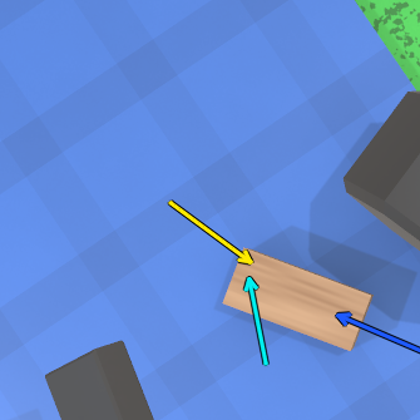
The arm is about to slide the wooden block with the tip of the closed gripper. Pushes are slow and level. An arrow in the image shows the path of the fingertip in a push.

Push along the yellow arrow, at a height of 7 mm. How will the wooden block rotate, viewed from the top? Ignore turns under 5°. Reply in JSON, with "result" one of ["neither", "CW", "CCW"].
{"result": "neither"}
